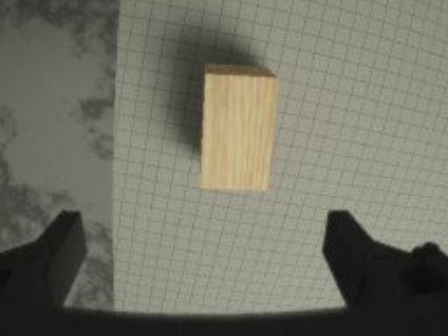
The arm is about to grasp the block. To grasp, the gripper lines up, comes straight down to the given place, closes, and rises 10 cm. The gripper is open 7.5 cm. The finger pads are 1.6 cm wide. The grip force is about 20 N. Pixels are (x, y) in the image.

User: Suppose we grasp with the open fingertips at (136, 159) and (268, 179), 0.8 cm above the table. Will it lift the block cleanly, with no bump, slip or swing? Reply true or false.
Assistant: true
